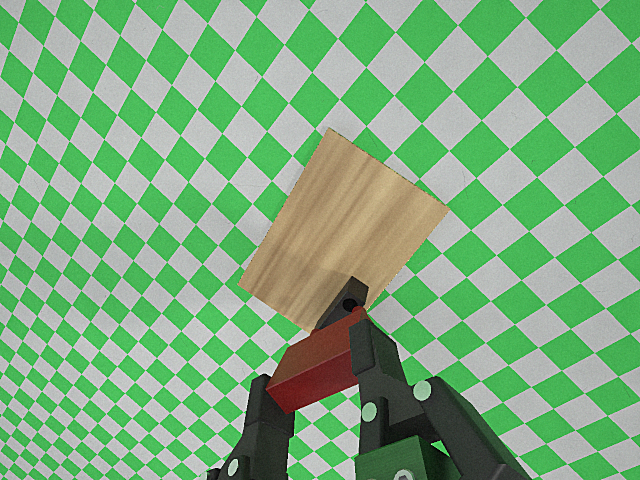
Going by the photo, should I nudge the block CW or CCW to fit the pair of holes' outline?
Nudge it 21° CCW.

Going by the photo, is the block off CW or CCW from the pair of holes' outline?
It's off 21° CW.

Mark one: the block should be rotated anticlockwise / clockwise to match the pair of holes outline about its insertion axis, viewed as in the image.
anticlockwise

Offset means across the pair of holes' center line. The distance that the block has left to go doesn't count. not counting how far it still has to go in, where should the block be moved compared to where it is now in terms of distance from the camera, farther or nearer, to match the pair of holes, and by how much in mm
farther, 2.3 mm

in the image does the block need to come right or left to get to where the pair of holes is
left

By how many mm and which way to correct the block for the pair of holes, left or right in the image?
0.9 mm left
